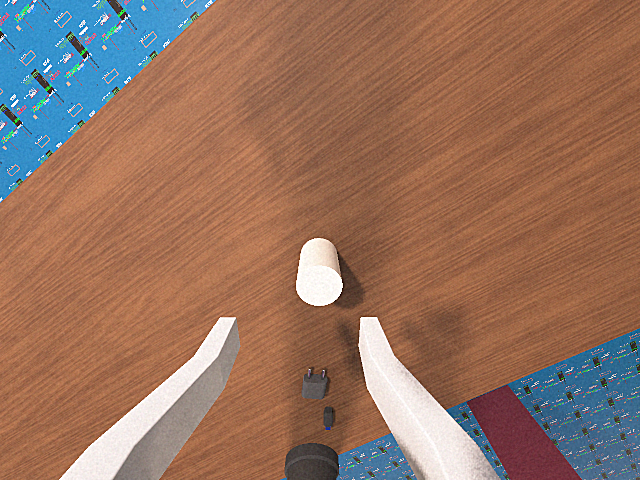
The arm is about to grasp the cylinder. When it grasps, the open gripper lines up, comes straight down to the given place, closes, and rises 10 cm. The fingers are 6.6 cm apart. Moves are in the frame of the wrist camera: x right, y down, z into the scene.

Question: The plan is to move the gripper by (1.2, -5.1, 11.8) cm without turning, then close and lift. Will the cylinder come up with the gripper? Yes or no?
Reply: No
